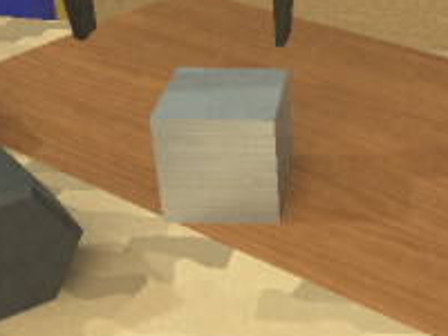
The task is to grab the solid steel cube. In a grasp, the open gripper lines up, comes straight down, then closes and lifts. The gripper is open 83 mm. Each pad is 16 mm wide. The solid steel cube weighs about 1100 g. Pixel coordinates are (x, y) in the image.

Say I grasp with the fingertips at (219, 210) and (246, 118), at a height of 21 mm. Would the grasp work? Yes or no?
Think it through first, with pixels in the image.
Way in: clear.
The fingers overlap it by 32 mm from their tips.
Width at the pads: 52 mm
Once gripped, the pads press on it head-on.
Weight: about 1100 g
Center of mass: (227, 143), 4 mm horizontally from the middle of where it's gripped
The pads can hold that.
Answer: Yes
